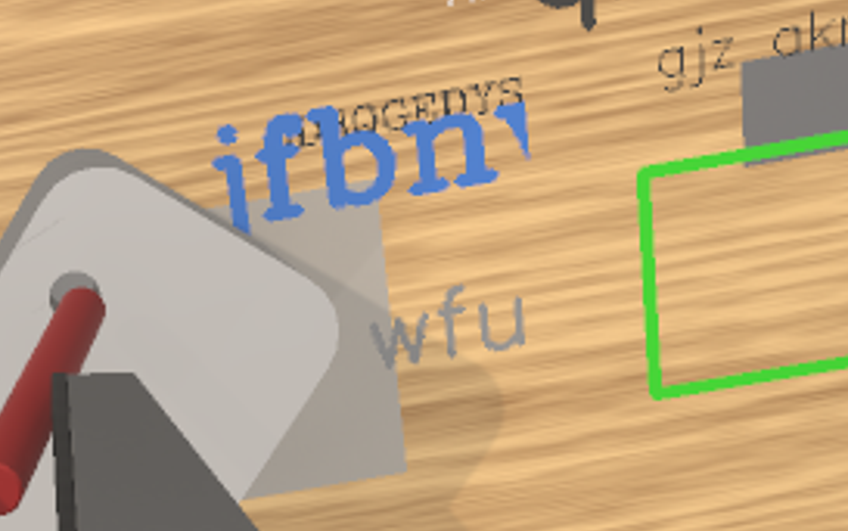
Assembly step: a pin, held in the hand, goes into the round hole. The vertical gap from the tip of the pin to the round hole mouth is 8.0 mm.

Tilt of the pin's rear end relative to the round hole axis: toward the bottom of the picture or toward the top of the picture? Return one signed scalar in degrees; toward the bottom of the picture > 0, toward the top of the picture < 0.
10.4
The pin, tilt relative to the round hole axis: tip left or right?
right
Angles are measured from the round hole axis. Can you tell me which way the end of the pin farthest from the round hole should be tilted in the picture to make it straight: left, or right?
Right
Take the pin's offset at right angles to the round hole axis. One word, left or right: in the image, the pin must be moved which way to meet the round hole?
left
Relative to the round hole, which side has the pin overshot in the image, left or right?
Right
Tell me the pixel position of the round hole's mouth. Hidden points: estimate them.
[74, 297]
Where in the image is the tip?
[83, 308]
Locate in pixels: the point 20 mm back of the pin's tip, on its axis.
[50, 374]
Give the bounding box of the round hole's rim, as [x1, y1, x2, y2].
[49, 271, 100, 322]
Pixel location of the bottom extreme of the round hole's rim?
[74, 322]
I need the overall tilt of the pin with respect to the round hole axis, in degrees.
16.6°
